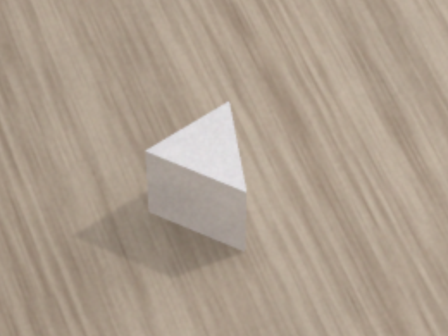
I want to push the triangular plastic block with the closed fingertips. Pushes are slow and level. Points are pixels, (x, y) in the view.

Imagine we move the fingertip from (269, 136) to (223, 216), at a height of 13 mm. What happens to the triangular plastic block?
It slides, and turns clockwise by about 20° (seen from above).

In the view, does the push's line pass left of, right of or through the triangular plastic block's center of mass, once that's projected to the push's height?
Right of it

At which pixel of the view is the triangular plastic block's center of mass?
(207, 178)

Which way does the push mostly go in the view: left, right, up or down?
down
